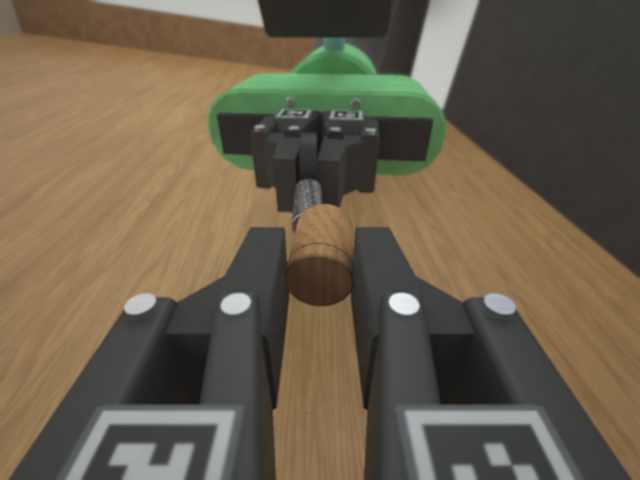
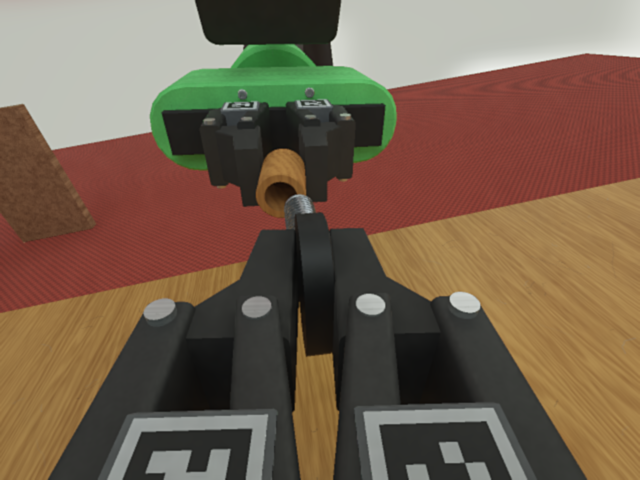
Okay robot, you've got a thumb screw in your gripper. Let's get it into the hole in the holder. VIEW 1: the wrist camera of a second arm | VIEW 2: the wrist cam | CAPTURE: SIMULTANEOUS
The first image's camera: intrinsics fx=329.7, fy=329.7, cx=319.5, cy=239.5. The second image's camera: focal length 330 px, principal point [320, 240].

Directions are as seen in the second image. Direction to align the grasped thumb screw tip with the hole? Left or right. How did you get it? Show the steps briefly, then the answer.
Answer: Tip at [299, 207], hole at [281, 197]
Gap along the axis ≈ 3.7 mm
Pushed straight in, it lands at [299, 202]
Its miss has a component of 18.3 px right
Scale that way ≈ 3.03 px/mm
Offset = 18.3 / 3.03 = 6.0 mm
So: left

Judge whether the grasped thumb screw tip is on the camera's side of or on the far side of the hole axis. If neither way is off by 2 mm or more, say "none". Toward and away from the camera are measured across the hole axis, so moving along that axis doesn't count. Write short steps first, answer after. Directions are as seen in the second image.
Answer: The second image: tip at [299, 207], hole at [281, 197]
The first image: tip at [306, 227], hole at [325, 228]
Let g be the gap along the axis, d the offset away from the second image's camera, and s the offset to the right in the second image
s ≈ 6.0 mm
In the second image it looks 2.7 mm out along the axis: 0.45 g + 0.89 d - 0.05 s = 2.7
In the first image it looks -0.3 mm out along the axis: 0.54 g - 0.83 d - 0.16 s = -0.3
Solving: g = 3.6 mm, d = 1.5 mm
So: none

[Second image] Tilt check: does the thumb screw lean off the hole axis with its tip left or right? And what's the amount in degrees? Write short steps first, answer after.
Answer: Tip at [299, 207]
30 mm back along its center line: [309, 264]
If it were straight, that would be at [299, 265]
The difference has a component of 10.5 px right
At about 4.0 px/mm, that's 10.5 / 4.0 = 2.6 mm
Its back end leans asin(2.6 / 30) = 5° that way, so its tip points left
So: 5° left
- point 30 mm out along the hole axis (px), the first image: [330, 184]
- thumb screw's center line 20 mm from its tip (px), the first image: [308, 197]
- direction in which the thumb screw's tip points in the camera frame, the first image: [0.01, 0.56, -0.83]
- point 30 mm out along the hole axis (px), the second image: [275, 250]
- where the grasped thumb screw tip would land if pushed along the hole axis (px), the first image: [305, 233]
